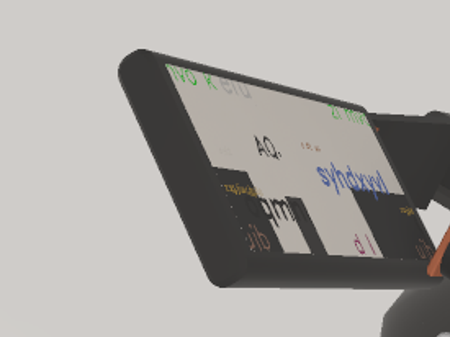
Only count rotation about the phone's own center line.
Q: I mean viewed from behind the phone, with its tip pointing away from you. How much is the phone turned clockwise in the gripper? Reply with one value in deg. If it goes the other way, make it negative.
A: -31

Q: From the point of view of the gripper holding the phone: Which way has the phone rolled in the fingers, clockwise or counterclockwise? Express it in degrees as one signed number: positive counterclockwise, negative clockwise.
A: +31

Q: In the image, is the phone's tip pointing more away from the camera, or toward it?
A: toward
